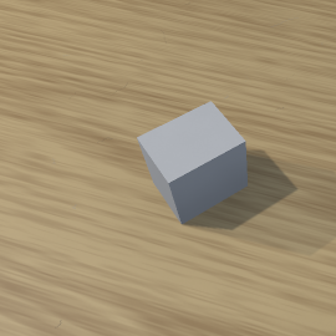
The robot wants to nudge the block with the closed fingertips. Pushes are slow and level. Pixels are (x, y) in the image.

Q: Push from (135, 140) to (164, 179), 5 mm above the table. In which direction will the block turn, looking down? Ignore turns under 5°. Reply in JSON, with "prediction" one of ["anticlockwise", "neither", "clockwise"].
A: {"prediction": "anticlockwise"}
